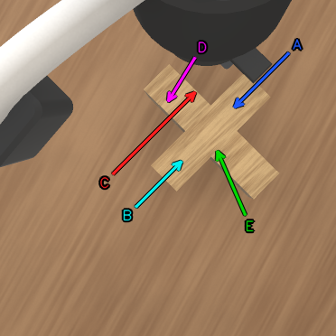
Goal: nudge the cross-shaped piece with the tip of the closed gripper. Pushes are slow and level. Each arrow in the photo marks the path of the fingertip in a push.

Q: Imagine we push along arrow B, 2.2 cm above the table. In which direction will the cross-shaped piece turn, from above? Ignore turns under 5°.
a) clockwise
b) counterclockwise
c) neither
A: c
